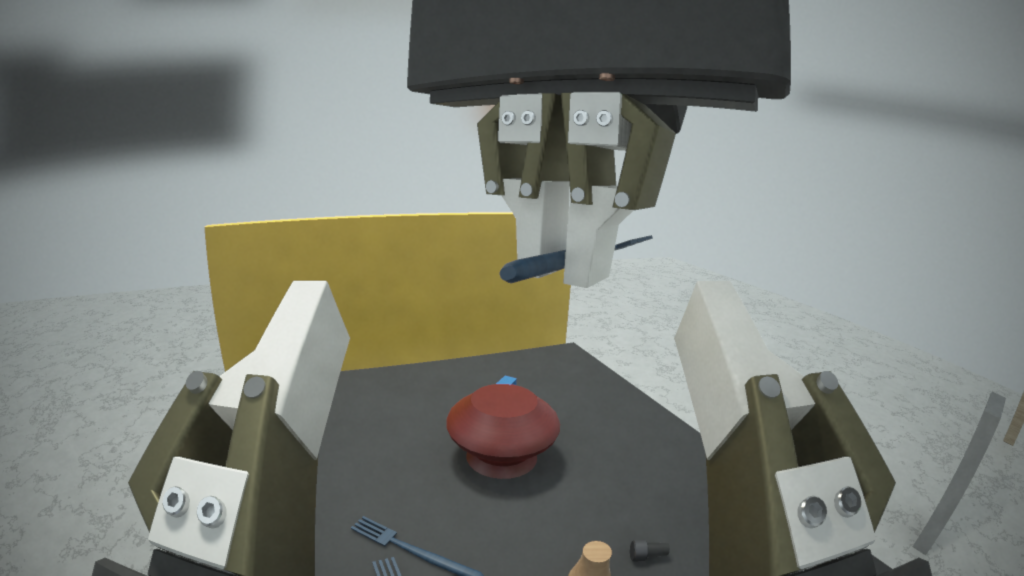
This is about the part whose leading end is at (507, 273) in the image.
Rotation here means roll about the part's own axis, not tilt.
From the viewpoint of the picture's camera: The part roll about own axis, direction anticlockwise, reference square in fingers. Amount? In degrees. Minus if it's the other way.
26

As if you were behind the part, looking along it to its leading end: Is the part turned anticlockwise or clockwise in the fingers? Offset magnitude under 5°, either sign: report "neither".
Clockwise

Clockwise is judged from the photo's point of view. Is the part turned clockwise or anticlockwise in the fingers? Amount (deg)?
Anticlockwise, 26°

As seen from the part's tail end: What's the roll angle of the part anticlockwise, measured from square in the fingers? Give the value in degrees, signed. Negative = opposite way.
-26
